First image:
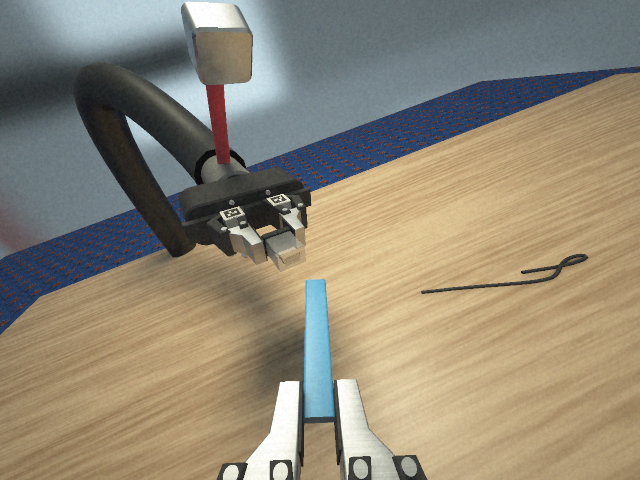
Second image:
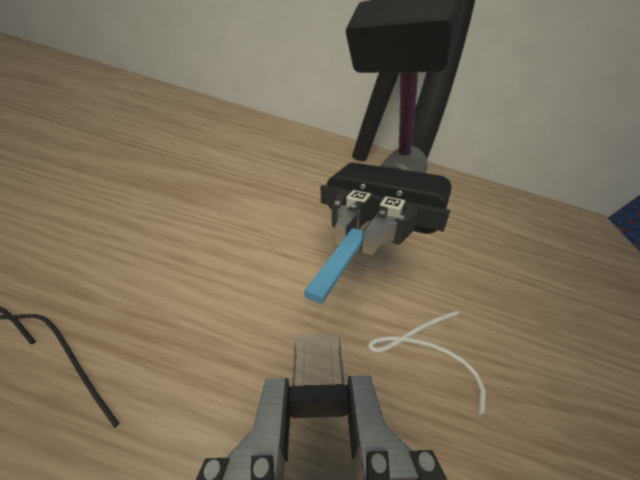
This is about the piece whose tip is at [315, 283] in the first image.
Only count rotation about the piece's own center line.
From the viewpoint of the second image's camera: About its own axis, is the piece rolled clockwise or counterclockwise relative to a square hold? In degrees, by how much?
0 deg
